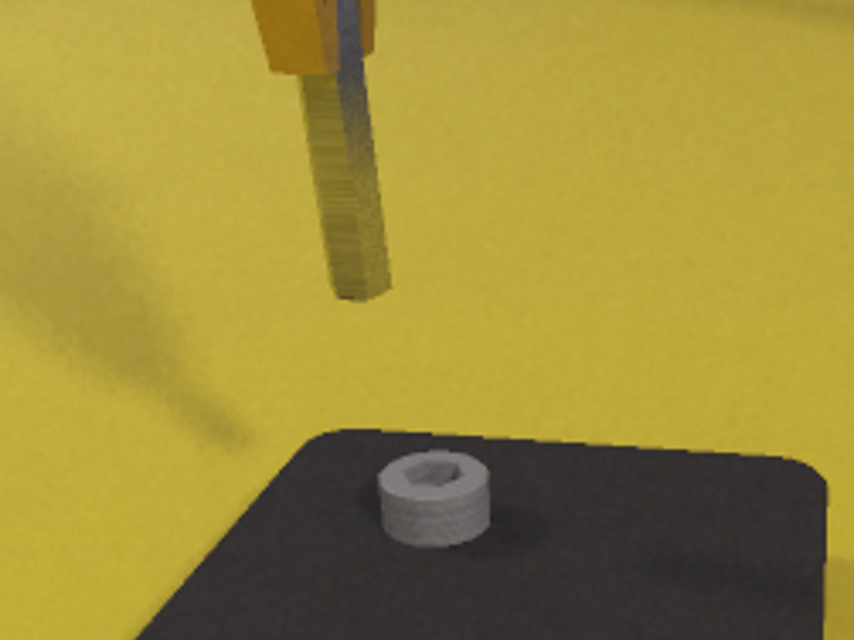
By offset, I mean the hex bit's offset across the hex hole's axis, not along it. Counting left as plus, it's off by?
7.7 mm

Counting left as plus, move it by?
-7.7 mm

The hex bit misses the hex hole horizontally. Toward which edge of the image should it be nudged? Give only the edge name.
right

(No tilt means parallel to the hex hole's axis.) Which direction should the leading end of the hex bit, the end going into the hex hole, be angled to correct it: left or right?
left

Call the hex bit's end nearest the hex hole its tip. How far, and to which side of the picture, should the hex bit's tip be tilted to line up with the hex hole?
2° to the left

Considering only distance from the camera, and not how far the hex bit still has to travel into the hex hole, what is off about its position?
It is too far from the camera

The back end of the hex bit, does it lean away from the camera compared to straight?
No
